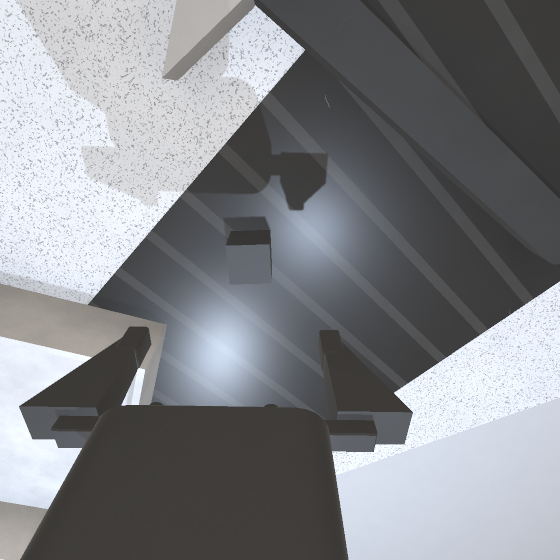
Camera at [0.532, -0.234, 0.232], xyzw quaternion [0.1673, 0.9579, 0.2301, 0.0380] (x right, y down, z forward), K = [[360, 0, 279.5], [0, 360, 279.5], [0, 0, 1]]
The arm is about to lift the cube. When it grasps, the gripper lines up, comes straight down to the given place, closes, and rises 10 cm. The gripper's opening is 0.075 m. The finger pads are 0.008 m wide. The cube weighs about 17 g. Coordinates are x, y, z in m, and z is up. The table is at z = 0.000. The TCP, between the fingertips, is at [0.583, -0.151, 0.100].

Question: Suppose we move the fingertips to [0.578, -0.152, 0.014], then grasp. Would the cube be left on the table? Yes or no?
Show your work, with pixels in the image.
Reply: Open fingertips: [197, 255] and [311, 257]
Their height above the table: 0.014 m
Way in: clear.
The fingers overlap it by 0.013 m from their tips.
Width at the pads: 0.027 m
Once gripped, the pads press on it head-on.
Weight: about 17 g
Center of mass: [250, 256], 0.001 m horizontally from the middle of where it's gripped
The pads can hold that.
Answer: No
